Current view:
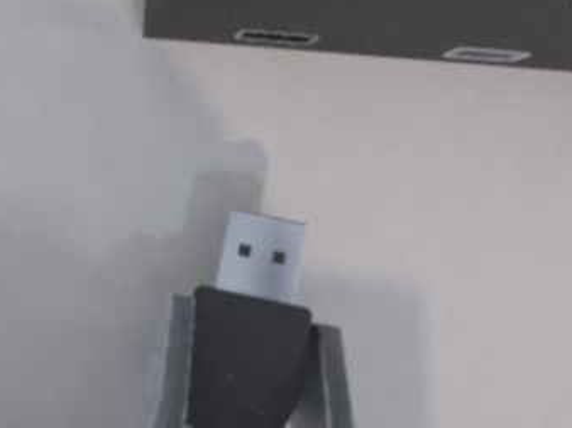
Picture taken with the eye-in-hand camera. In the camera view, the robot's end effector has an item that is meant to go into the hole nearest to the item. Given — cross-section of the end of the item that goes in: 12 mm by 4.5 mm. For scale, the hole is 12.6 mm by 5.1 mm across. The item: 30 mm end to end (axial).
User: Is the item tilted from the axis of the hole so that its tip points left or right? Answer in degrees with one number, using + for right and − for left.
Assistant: +10.1
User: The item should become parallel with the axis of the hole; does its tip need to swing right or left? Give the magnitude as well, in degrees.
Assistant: Left, 10.1°
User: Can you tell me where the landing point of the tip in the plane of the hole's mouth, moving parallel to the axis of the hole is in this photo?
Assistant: (271, 33)
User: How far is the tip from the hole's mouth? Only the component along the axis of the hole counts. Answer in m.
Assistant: 0.0295 m
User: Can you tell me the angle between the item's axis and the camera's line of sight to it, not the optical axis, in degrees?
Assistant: 86.9°
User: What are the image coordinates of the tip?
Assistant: (269, 216)
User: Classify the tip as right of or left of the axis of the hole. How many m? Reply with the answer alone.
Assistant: Left, 0.0008 m
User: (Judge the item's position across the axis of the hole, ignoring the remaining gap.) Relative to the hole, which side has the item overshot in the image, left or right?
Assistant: Left
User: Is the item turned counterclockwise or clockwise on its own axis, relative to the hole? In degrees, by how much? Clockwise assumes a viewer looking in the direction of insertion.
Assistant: Counterclockwise, 19.0°
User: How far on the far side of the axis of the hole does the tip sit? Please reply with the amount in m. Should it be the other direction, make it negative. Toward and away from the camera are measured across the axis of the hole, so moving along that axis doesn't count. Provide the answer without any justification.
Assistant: -0.0024
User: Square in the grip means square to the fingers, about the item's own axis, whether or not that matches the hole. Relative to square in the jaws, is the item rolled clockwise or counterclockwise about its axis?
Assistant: Counterclockwise
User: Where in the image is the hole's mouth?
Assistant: (276, 37)
